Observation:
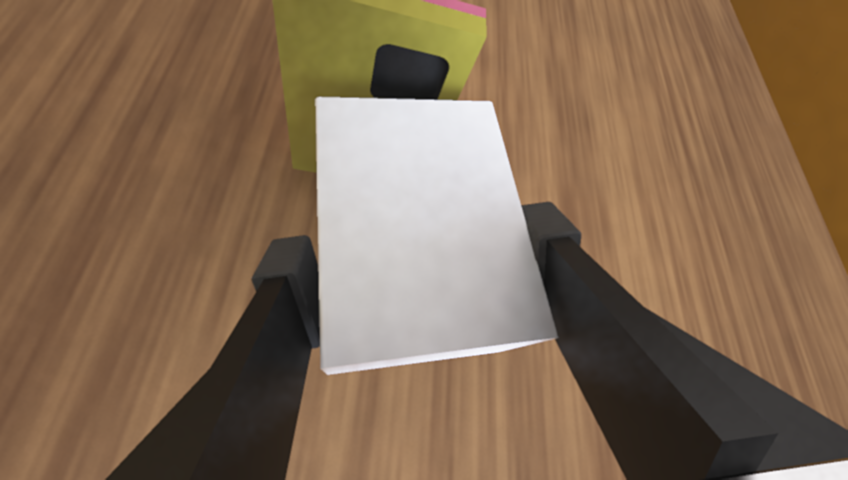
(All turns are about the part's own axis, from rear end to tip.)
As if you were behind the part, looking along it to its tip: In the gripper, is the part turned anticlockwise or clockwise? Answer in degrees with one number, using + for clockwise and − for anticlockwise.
13
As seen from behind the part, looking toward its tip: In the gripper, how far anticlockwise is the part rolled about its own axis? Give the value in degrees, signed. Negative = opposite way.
-13
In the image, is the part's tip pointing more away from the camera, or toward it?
Away
